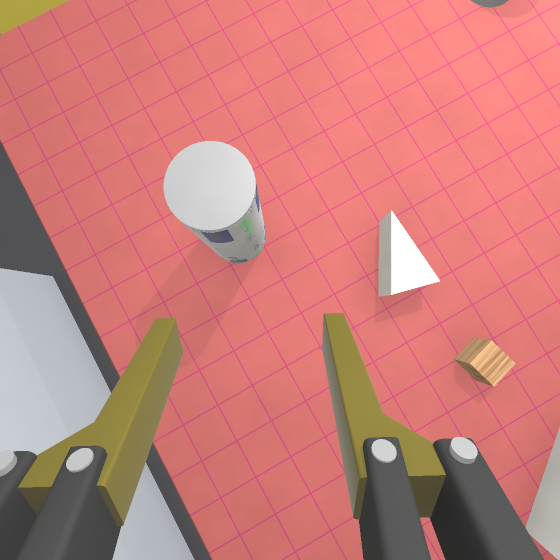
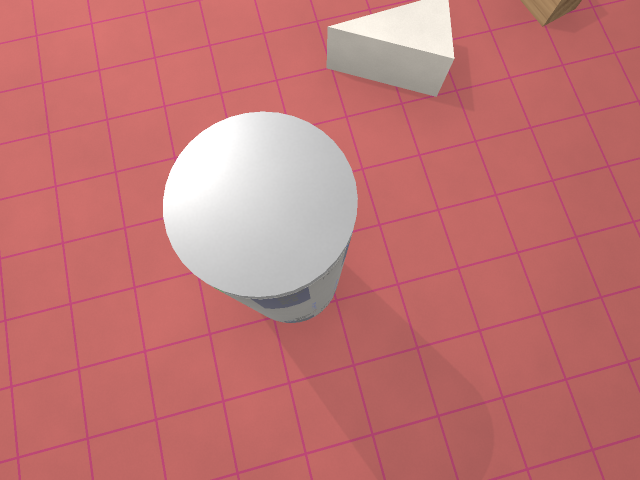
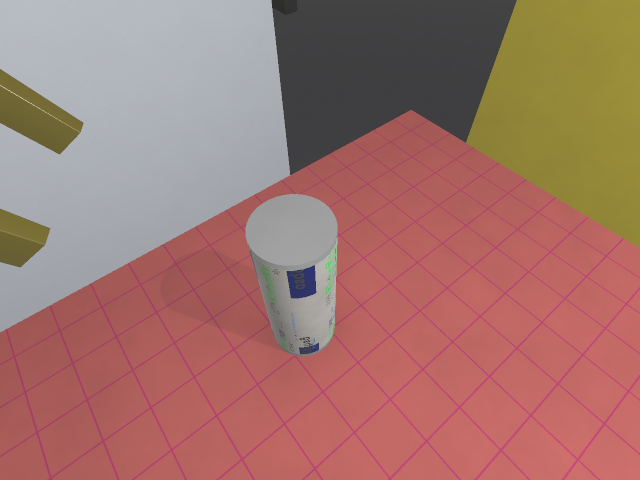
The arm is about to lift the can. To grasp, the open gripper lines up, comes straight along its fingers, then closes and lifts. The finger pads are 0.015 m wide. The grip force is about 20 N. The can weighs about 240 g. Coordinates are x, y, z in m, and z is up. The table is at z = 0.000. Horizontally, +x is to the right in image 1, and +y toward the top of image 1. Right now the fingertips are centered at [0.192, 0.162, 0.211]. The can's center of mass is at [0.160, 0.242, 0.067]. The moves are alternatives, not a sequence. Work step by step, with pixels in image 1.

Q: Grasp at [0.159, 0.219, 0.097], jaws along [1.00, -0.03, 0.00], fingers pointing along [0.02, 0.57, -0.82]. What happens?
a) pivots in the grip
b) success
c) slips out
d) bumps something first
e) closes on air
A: Open fingertips: [183, 237] and [253, 239]
Their height above the table: 0.097 m
Way in: clear.
The fingers overlap it by 0.016 m from their tips.
They meet a corner or a slope.
That's too steep for friction to hold.
Answer: c

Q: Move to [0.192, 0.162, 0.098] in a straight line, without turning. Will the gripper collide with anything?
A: Path of the gripper's tip: [251, 334] to [266, 322]
Height above the table: 0.211 m to 0.098 m
Nothing is in the way.
Answer: No.

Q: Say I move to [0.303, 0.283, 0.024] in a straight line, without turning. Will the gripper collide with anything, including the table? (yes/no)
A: Path of the gripper's tip: [251, 334] to [393, 186]
Height above the table: 0.211 m to 0.024 m
Nothing is in the way.
Answer: no
